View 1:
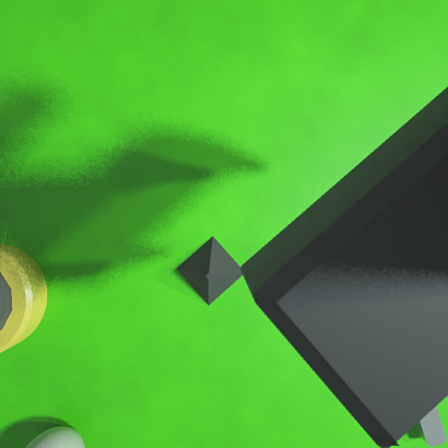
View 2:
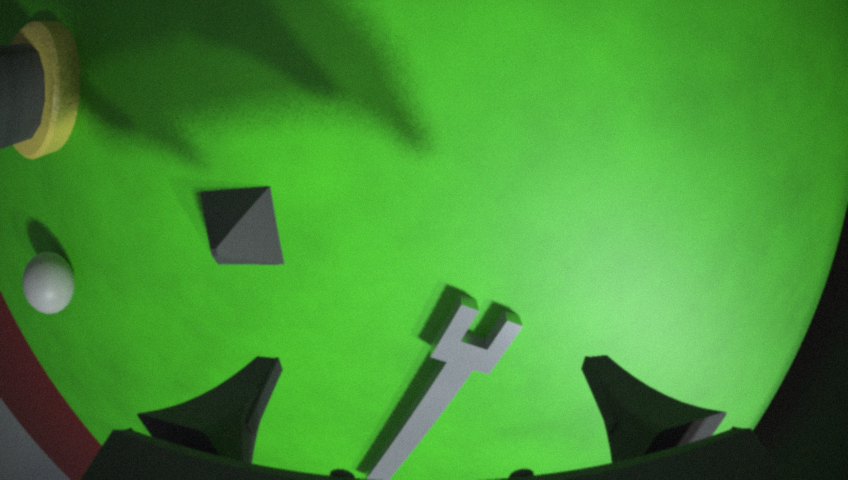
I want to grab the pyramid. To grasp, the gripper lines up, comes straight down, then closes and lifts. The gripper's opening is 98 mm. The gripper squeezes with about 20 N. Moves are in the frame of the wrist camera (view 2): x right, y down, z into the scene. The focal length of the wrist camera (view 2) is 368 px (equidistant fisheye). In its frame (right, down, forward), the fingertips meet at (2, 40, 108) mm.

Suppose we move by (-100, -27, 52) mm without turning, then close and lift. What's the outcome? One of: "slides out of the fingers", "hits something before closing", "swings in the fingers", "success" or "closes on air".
closes on air

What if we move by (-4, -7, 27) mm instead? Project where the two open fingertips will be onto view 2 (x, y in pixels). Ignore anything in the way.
(296, 323) and (547, 323)

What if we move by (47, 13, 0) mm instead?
(426, 406) and (685, 379)
